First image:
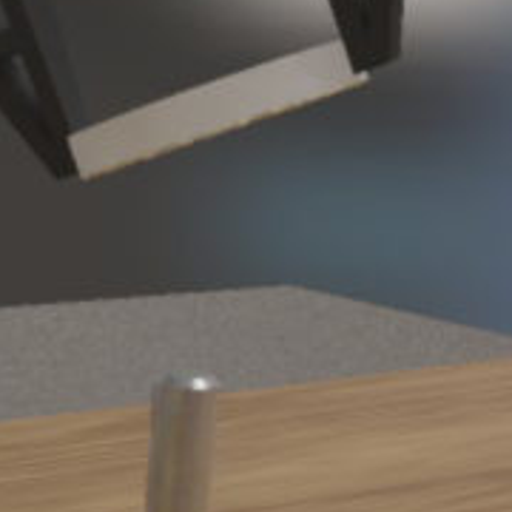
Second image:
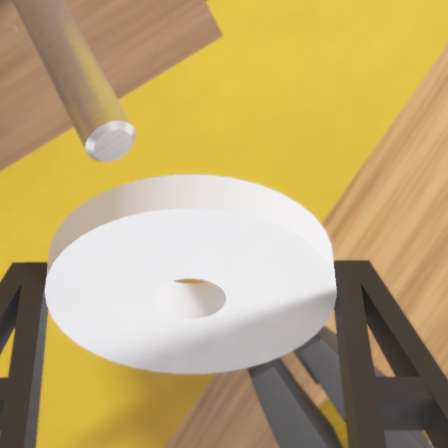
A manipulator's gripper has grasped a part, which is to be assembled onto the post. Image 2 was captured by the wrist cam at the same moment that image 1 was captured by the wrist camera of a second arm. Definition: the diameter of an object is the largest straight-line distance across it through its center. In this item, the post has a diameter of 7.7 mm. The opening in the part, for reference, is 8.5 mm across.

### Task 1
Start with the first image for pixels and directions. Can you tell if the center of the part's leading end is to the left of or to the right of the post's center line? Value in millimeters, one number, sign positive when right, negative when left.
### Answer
2.1
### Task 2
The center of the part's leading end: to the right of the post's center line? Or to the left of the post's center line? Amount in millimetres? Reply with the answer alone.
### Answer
2.1 mm right
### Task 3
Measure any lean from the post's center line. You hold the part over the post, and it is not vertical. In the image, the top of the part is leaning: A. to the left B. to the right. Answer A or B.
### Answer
A
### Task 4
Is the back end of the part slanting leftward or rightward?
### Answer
It slants leftward.
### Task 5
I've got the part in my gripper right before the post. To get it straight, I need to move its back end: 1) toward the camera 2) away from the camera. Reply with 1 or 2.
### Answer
1
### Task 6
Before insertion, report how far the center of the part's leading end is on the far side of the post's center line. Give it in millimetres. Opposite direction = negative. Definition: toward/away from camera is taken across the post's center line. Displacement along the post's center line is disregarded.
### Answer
4.2
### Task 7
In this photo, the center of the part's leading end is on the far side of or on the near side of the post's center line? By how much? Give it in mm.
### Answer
4.2 mm to the far side
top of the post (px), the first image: (186, 373)
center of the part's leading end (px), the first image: (223, 130)
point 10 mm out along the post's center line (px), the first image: (193, 289)
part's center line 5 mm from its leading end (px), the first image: (209, 89)
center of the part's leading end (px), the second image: (190, 263)
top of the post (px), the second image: (113, 145)
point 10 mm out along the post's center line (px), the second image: (137, 192)
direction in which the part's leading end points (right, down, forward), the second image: [0.01, -0.70, 0.72]
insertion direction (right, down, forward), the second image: [-0.37, -0.59, 0.72]
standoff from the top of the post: 28.0 mm
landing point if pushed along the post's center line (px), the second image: (113, 120)
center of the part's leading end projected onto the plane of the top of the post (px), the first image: (205, 367)
